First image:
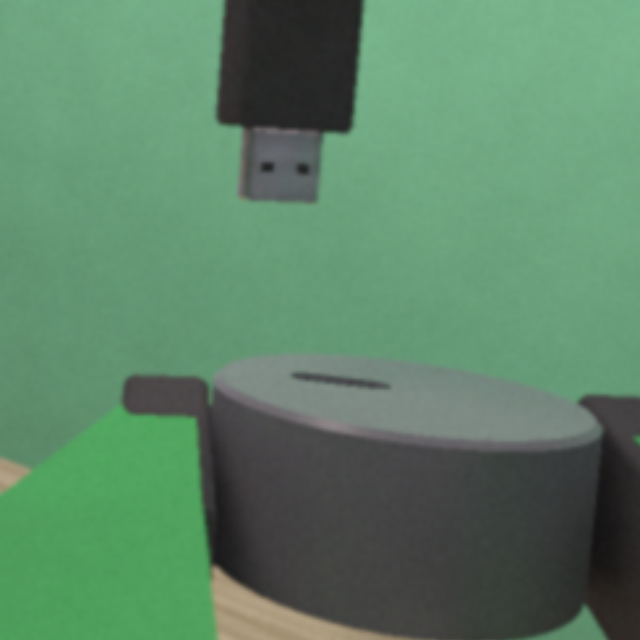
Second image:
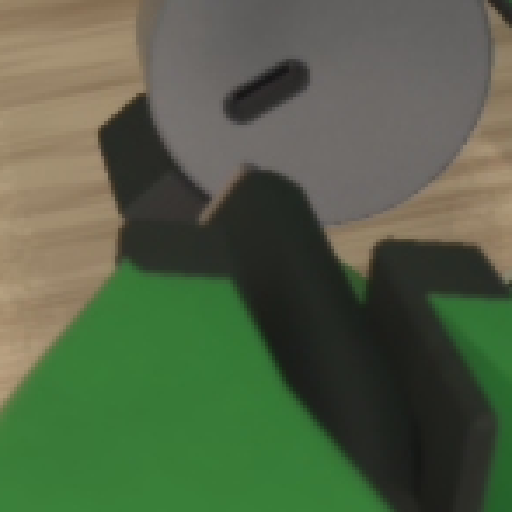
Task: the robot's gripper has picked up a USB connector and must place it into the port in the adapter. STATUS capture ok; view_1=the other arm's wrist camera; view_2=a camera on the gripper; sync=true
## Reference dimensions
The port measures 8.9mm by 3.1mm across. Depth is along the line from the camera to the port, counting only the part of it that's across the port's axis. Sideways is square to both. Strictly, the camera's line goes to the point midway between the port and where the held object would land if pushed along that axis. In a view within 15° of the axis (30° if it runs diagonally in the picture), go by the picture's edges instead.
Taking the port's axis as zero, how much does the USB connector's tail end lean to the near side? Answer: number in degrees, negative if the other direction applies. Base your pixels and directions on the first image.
4.3
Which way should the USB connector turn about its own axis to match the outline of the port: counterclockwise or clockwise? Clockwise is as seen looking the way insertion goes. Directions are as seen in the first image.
clockwise
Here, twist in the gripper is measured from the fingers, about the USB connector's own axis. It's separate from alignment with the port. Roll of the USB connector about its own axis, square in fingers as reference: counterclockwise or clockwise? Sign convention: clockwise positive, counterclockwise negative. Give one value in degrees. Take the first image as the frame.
27.2
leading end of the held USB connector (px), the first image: (277, 200)
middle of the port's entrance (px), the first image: (339, 381)
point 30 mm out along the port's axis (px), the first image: (368, 74)
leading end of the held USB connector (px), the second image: (228, 197)
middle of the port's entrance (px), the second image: (266, 91)
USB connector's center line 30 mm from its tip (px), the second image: (298, 386)
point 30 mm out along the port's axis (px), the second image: (324, 207)
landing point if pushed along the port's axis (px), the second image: (207, 133)
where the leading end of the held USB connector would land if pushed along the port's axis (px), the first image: (262, 372)
